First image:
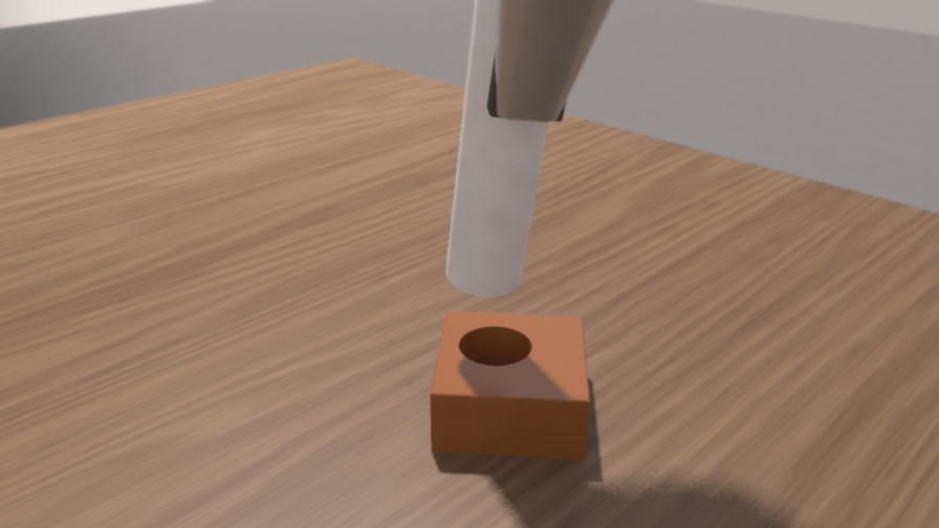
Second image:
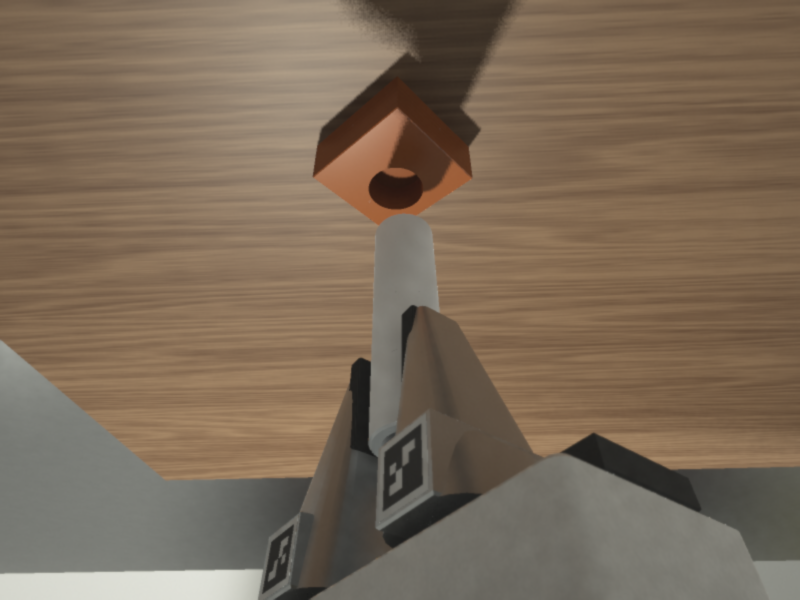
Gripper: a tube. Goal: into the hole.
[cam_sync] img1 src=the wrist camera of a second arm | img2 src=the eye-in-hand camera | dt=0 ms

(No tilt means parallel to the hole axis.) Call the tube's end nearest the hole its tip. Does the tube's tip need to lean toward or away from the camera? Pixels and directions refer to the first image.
It needs to lean toward the camera.

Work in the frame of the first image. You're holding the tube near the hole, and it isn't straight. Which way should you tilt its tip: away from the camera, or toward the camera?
toward

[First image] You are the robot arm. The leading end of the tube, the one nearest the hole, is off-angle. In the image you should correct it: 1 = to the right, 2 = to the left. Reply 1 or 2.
1

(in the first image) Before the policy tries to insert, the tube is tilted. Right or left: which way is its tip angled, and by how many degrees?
Left, 6 degrees

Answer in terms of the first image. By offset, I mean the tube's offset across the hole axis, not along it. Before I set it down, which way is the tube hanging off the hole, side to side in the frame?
Left

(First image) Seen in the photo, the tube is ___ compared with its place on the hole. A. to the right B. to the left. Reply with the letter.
B
